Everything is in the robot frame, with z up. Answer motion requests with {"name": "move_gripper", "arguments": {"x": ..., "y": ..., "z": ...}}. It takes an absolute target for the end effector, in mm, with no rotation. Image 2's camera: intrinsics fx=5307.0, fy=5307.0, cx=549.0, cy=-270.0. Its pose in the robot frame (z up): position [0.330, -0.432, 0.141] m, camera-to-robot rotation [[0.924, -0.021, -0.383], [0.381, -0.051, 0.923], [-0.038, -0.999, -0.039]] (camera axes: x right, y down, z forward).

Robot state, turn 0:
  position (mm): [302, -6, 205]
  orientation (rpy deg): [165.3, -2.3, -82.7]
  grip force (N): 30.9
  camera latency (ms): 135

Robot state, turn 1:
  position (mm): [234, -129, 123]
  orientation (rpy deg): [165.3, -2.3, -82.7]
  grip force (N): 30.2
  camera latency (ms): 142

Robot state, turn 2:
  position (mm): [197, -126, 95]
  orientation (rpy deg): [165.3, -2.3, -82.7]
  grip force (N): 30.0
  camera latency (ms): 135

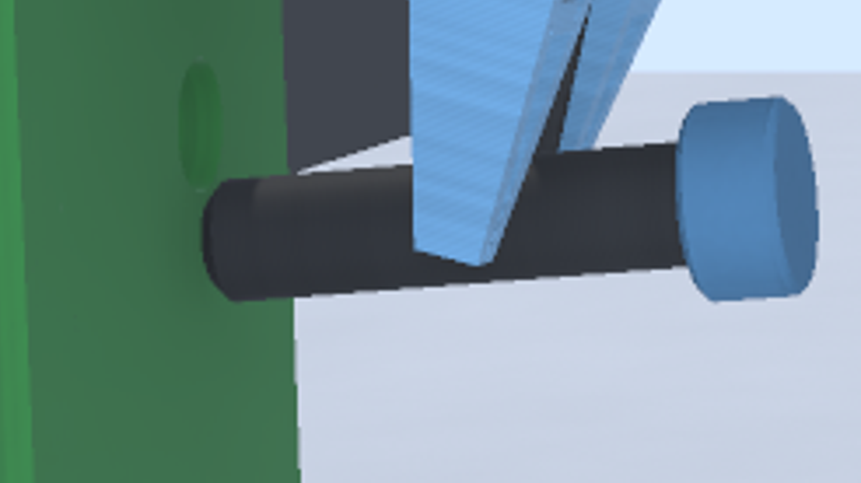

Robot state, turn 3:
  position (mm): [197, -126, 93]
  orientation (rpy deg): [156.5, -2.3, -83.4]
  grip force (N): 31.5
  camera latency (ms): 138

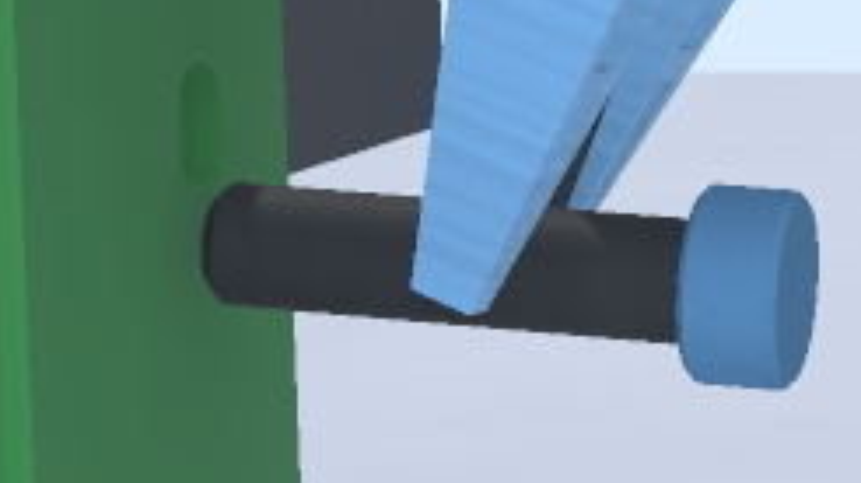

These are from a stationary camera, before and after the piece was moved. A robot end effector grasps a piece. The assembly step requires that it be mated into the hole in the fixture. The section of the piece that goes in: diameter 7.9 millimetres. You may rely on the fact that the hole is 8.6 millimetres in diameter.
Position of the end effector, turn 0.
[302, -6, 205]
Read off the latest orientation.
[156.5, -2.3, -83.4]
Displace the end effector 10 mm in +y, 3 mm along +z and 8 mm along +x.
{"name": "move_gripper", "arguments": {"x": 205, "y": -116, "z": 96}}
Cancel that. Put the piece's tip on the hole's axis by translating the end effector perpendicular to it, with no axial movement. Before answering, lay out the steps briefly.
Now at [197, -126, 93]
Move by [0, 0, 8]
x: 197 + 0 = 197
y: -126 + 0 = -126
z: 93 + 8 = 101
Final answer: {"name": "move_gripper", "arguments": {"x": 197, "y": -126, "z": 101}}
